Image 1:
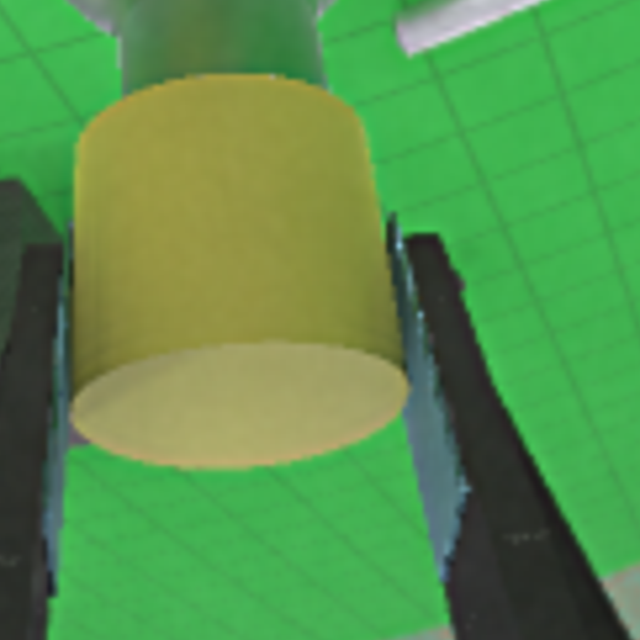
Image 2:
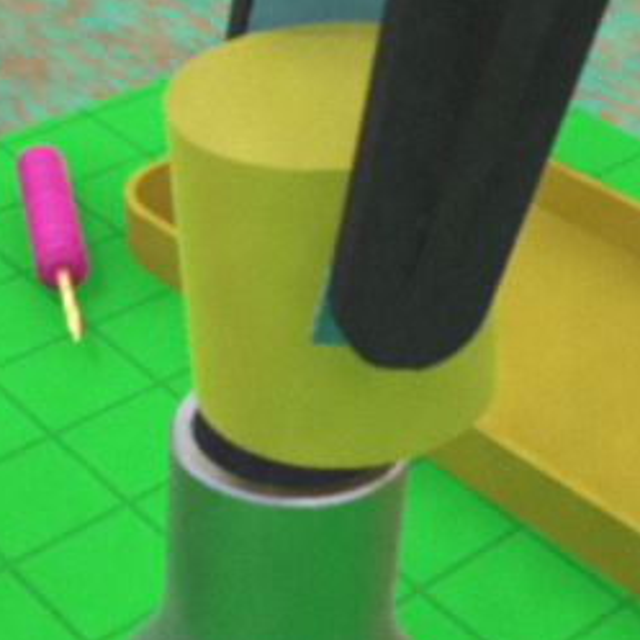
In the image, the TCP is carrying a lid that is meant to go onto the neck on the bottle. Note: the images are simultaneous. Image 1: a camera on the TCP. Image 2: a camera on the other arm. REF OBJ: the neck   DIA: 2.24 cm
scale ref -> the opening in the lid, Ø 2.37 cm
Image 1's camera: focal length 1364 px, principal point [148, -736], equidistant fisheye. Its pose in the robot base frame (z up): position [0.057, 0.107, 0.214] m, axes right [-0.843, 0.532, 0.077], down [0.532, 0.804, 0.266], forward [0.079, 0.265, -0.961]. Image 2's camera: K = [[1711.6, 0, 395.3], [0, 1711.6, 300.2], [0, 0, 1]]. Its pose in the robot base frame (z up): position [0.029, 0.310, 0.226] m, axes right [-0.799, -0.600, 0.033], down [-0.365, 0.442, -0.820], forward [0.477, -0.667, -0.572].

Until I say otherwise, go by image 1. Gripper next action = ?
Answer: Tilt the lid's tail end 7° towards the camera, pivoting on its leading end. Shift the lid 1 mm right and 6 mm away from the camera. Then push it straight on.
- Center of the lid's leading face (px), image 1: [221, 155]
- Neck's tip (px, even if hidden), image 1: [232, 162]
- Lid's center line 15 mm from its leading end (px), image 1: [230, 280]
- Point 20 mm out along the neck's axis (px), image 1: [248, 312]
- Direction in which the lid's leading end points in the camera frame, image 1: [-0.02, -0.30, 0.95]
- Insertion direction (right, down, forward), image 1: [-0.03, -0.19, 0.98]
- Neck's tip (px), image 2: [290, 427]
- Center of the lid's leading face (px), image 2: [346, 375]
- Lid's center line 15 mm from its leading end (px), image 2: [339, 236]
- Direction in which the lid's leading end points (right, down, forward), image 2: [0.02, 0.84, 0.54]
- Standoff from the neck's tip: 4 mm
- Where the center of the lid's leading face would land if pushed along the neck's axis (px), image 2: [343, 410]
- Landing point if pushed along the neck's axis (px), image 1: [218, 128]
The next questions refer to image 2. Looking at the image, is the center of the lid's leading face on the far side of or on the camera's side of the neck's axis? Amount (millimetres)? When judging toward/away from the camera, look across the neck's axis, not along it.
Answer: 3 mm to the far side
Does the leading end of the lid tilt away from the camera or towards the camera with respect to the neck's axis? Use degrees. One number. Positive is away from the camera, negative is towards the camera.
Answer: 2
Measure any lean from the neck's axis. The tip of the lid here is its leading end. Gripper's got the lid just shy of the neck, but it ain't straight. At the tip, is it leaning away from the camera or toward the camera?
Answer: Away
